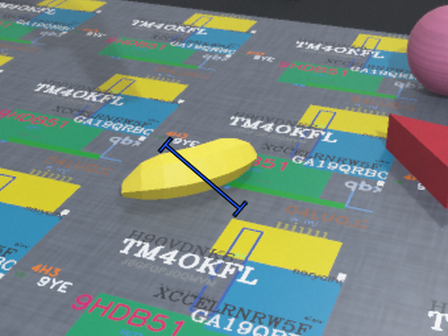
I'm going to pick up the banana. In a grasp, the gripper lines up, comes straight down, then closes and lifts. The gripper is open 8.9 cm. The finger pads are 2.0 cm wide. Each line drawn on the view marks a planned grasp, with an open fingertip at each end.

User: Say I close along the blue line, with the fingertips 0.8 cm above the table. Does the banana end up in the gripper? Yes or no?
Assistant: Yes
